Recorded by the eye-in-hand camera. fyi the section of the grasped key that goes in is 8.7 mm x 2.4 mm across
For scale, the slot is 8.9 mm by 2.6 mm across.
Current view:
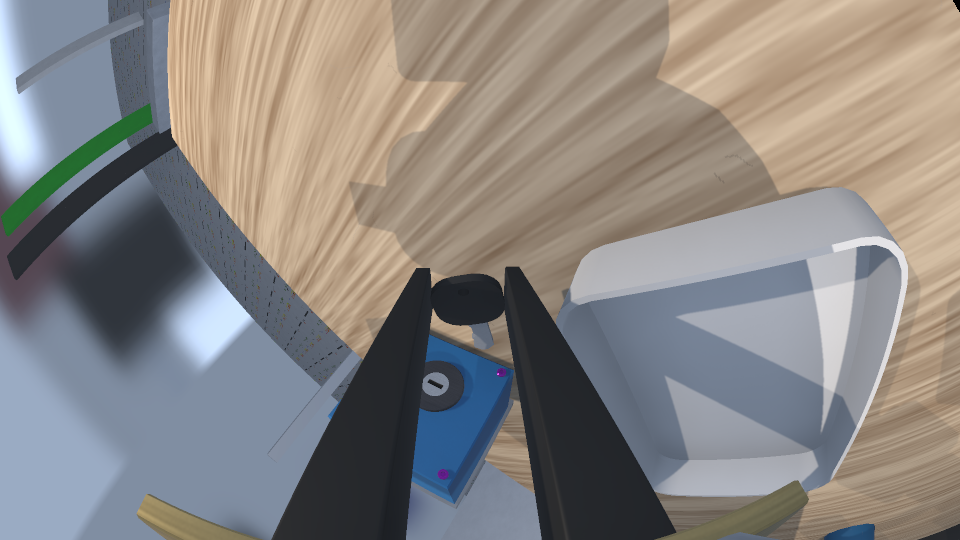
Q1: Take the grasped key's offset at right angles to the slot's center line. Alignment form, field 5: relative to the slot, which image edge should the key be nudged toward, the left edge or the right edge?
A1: Left edge
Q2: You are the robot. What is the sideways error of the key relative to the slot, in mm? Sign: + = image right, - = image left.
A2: +25.9 mm
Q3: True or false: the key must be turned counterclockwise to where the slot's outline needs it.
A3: False
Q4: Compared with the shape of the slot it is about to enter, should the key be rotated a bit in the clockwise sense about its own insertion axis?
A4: Yes
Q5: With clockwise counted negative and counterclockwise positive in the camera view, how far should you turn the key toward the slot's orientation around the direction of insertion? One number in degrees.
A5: -29°
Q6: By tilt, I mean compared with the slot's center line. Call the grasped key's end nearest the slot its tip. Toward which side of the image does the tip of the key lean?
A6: Right
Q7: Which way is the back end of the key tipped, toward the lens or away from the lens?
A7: Toward the lens
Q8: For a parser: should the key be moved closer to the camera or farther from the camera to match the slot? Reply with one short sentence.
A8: It should be moved farther from the camera.
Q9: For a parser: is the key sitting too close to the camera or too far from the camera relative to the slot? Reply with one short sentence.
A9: It is too close to the camera.
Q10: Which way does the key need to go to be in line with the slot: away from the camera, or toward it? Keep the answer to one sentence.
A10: It needs to go away from the camera.
